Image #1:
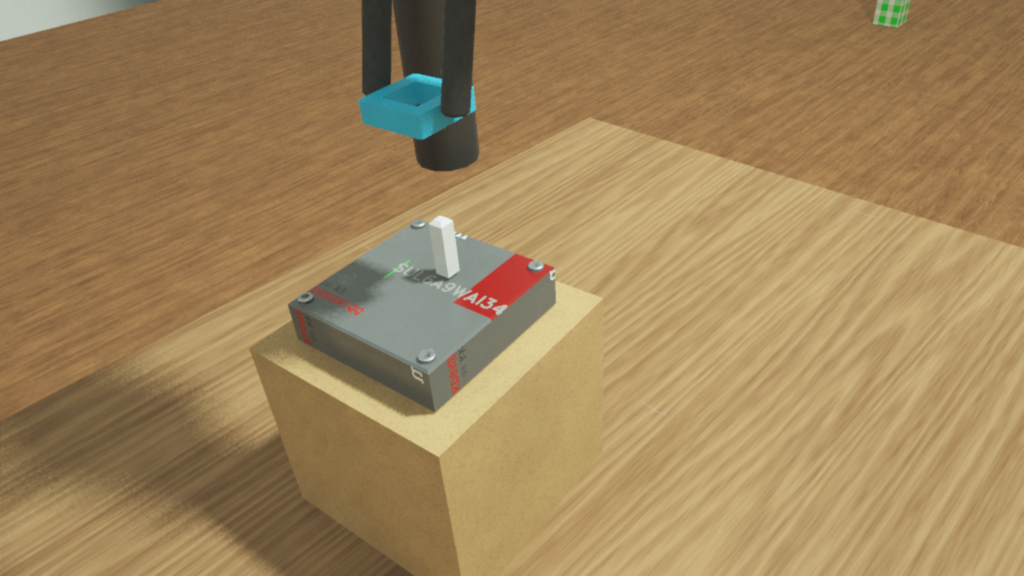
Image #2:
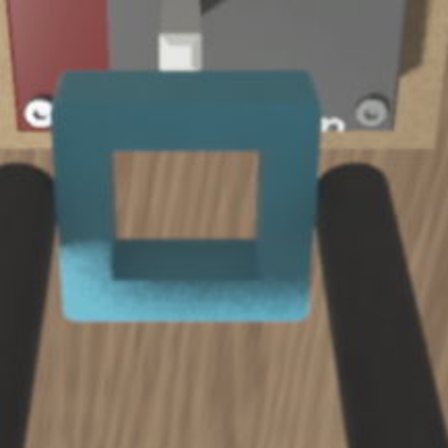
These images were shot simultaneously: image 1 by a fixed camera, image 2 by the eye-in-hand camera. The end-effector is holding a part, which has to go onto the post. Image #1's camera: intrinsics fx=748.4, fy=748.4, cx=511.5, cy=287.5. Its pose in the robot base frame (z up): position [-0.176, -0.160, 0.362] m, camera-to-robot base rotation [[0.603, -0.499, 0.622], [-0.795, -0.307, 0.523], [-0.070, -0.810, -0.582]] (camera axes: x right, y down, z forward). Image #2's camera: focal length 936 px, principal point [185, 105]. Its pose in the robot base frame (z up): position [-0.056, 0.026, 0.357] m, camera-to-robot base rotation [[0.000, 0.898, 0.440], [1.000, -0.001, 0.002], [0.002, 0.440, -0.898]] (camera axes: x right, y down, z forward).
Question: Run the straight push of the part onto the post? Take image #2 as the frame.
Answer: Yes. It's lined up and straight, so guide it straight on.
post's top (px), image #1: [440, 218]
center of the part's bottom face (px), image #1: [419, 116]
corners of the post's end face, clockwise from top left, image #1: [433, 219], [439, 215], [446, 218], [440, 222]
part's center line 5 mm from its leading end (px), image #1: [417, 103]
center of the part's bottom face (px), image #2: [185, 179]
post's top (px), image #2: [180, 56]
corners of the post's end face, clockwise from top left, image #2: [169, 46], [191, 46], [191, 66], [169, 66]
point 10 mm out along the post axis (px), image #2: [180, 82]
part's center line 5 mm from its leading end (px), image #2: [185, 200]
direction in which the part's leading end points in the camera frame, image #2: [0.00, -0.44, 0.90]
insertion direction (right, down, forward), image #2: [0.00, -0.44, 0.90]
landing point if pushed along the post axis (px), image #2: [185, 45]
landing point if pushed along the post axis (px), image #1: [435, 220]
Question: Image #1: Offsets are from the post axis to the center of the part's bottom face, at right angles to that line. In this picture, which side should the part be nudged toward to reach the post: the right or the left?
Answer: It should be nudged toward the right.
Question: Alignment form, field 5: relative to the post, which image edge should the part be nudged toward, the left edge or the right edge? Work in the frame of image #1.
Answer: Right edge
